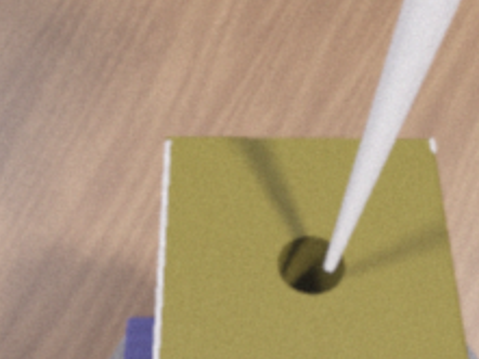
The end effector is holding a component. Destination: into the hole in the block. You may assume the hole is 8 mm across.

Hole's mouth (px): (311, 264)
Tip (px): (329, 267)
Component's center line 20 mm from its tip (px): (383, 126)
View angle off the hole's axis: 31°
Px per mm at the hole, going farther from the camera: 7.3
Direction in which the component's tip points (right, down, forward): [-0.18, 0.72, 0.67]
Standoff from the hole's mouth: 0.002 m
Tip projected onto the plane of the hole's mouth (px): (326, 277)
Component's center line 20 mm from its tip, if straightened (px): (353, 160)
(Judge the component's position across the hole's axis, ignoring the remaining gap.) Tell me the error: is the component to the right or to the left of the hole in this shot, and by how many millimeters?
To the right, 2 millimeters
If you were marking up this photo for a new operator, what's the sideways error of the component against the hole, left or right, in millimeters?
Right, 2 mm
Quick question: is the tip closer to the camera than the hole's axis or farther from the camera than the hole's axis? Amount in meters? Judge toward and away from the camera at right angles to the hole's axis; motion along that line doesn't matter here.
0.001 m closer
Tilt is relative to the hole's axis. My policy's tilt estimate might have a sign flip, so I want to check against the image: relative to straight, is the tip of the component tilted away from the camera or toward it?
The tip is tilted toward the camera.
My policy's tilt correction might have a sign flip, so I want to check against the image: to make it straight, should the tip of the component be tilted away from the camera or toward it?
The tip should be tilted away from the camera.
